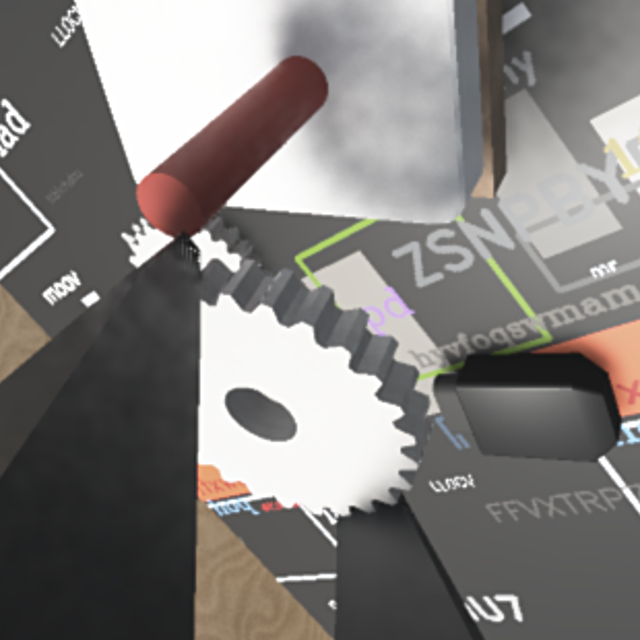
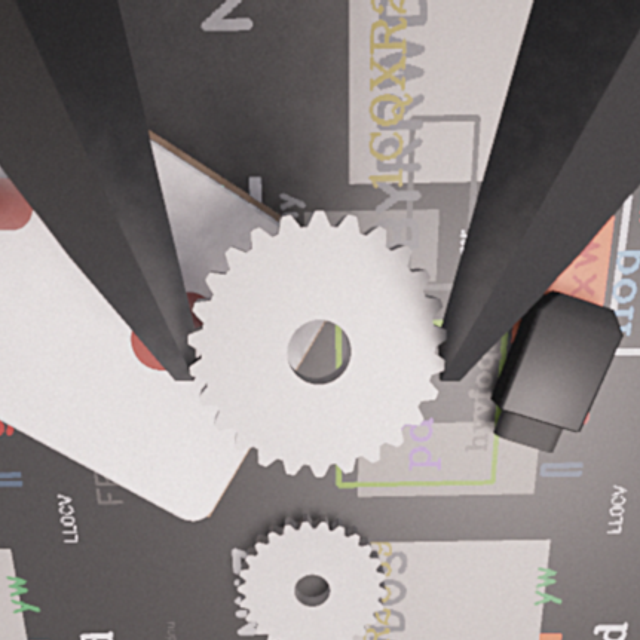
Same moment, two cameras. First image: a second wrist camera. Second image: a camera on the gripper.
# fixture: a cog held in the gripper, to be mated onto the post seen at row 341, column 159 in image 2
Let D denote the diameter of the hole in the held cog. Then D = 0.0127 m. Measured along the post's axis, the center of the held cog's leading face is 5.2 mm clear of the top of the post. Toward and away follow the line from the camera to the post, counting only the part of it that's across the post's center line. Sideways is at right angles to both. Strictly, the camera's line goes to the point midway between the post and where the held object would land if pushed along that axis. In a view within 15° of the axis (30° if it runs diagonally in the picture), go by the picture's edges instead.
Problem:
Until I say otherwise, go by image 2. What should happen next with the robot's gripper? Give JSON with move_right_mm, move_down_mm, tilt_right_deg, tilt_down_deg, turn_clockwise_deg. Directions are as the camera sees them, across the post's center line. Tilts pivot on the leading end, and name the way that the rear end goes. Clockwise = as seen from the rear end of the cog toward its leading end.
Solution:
{"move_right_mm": -32.7, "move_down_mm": -0.2, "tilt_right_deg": -4, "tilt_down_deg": 0, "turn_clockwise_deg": 0}
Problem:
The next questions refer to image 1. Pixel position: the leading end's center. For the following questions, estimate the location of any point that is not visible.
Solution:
[280, 379]
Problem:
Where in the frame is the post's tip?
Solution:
[168, 207]
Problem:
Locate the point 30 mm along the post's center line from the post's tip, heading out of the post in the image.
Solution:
[41, 324]
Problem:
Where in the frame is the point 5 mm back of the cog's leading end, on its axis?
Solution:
[267, 402]
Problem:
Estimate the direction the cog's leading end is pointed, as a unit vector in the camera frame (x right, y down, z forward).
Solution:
[0.41, -0.62, 0.67]
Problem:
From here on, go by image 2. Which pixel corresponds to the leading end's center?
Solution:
[315, 346]
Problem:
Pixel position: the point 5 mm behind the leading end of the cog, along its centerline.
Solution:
[318, 350]
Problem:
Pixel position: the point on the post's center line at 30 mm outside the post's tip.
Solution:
[128, 367]
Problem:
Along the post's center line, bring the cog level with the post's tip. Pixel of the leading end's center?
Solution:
[315, 342]
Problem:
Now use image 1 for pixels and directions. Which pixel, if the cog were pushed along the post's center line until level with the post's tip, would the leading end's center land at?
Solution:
[294, 358]
